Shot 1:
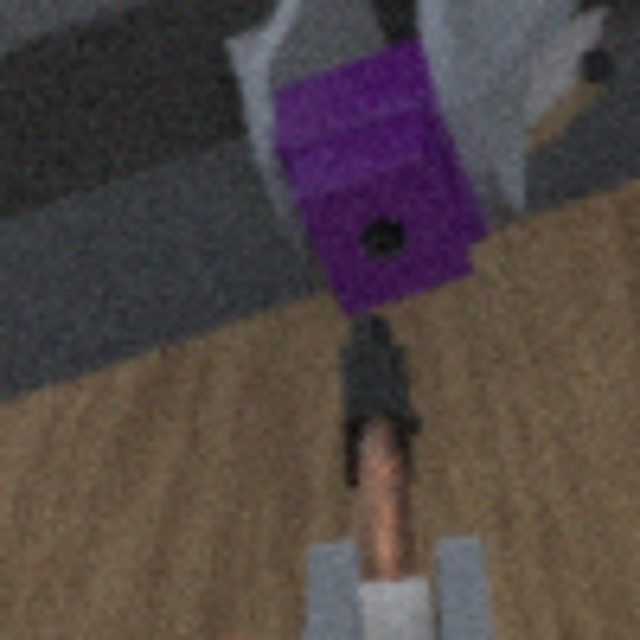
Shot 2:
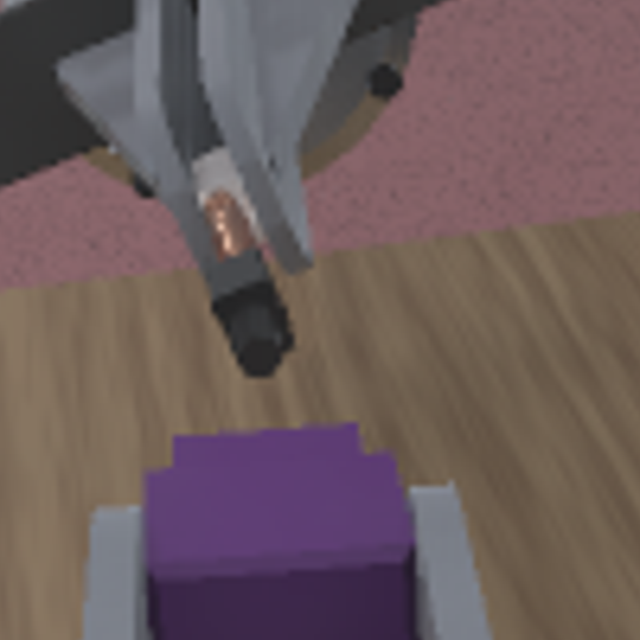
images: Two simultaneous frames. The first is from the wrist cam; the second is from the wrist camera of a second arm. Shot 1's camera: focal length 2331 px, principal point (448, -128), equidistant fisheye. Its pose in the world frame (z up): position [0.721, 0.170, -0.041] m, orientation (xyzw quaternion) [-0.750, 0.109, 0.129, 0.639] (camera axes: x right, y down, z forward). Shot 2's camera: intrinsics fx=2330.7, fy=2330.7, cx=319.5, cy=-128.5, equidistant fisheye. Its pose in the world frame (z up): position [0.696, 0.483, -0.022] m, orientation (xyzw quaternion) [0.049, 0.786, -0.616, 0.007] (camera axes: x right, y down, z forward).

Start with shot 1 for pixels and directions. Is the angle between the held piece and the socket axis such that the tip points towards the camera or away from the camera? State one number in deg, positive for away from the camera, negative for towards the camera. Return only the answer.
0
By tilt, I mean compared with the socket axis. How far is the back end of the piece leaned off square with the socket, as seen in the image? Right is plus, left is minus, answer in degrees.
2°
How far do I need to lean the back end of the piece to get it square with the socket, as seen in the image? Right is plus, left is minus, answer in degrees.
-2°
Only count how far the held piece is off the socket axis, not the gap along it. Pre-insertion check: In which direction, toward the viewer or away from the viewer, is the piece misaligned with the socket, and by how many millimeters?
Toward the viewer, 2.7 mm
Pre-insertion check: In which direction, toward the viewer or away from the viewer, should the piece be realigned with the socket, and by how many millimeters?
Away from the viewer, 2.7 mm
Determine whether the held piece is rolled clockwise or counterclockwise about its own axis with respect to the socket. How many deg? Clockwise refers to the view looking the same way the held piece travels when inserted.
Hard to tell from this view: somewhere between 28° clockwise and 1° counterclockwise. I'd look again from closer, or from another side.
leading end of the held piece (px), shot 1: (369, 332)
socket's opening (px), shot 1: (383, 238)
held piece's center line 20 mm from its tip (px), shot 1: (380, 467)
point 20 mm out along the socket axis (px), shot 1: (386, 349)
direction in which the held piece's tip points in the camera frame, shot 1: [-0.07, -0.26, 0.96]
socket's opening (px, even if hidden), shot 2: (271, 515)
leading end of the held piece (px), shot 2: (260, 357)
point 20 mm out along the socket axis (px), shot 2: (260, 408)
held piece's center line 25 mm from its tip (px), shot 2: (240, 262)
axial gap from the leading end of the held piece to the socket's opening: 22.6 mm
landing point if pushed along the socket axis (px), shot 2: (272, 472)
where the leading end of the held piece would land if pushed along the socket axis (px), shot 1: (367, 208)
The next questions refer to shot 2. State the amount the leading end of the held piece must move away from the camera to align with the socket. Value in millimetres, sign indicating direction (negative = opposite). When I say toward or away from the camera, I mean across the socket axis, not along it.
+3.0
